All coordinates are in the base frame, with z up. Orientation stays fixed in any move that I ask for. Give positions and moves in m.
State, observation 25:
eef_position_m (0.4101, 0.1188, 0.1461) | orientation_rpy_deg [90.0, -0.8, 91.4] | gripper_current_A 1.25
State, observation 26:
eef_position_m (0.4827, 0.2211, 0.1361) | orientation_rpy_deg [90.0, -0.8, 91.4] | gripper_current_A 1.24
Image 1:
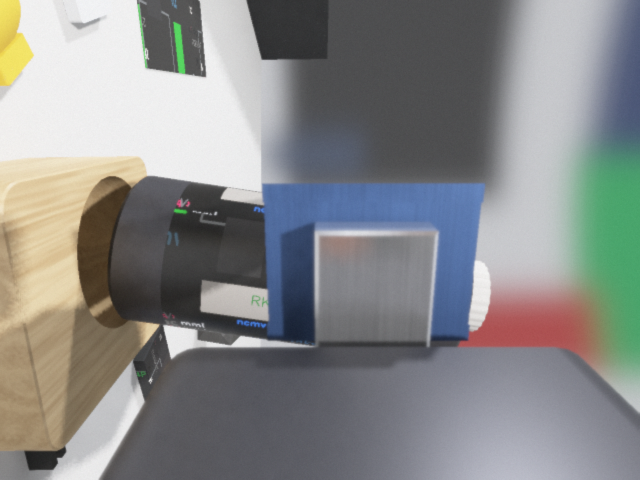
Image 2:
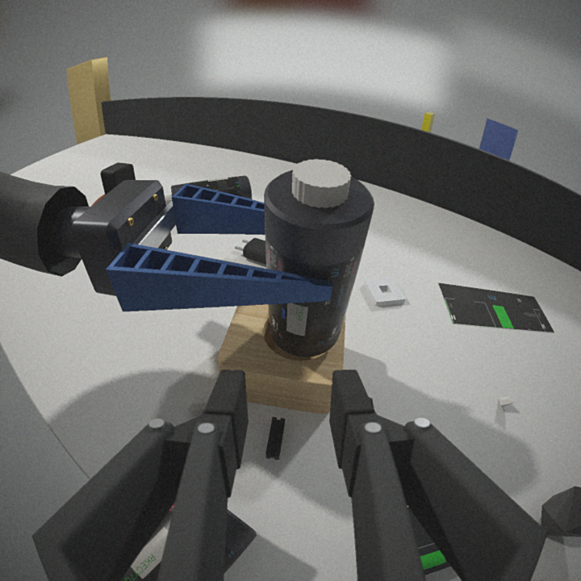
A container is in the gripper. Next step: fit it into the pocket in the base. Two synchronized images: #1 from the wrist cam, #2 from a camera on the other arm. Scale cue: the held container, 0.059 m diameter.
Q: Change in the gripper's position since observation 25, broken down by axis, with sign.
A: (0.0726, 0.1023, -0.0100)
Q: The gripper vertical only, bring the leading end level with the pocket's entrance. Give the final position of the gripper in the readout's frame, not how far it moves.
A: (0.4827, 0.2211, 0.1296)
